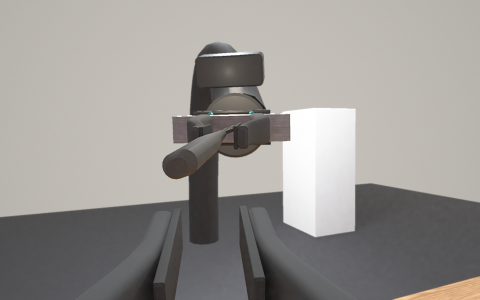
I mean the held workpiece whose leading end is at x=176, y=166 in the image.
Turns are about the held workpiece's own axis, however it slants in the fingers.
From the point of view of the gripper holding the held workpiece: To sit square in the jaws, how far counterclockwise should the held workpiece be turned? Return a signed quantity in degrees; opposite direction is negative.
19
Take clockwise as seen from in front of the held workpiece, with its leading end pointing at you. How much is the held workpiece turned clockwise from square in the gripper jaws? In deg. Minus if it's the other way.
-19
